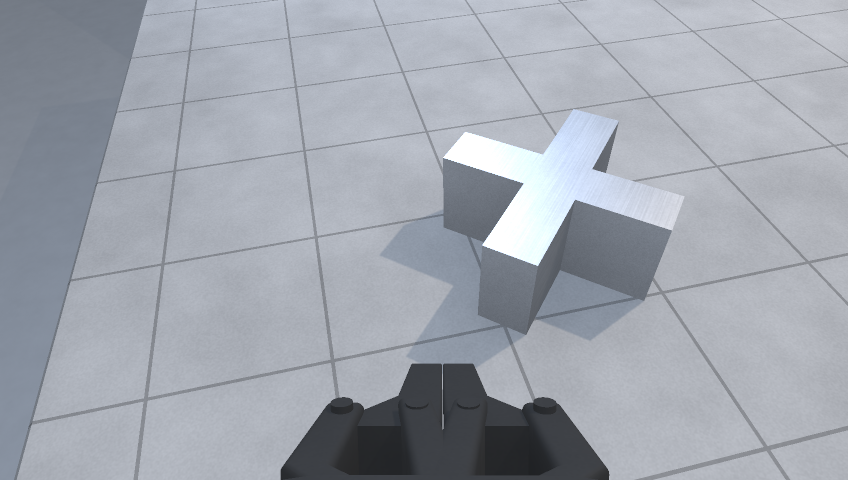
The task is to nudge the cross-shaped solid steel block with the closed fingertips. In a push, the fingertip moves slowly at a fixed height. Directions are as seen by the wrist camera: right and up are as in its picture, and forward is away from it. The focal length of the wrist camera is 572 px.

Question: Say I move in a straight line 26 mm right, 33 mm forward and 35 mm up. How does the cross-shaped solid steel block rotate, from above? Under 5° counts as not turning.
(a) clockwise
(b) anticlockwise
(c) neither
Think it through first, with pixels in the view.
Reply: The push goes from (442, 398) to (524, 256).
In the view, it goes mostly up.
The center of mass is at (551, 213). Projected to the push's height, it's at (552, 209).
The push's line passes through the center of mass.
Pushing up, through the center of mass, slides it with almost no turn.
Answer: c

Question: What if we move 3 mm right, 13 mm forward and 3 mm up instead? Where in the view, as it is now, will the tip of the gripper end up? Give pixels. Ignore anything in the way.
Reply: (452, 375)

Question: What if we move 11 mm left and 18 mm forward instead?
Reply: (402, 380)
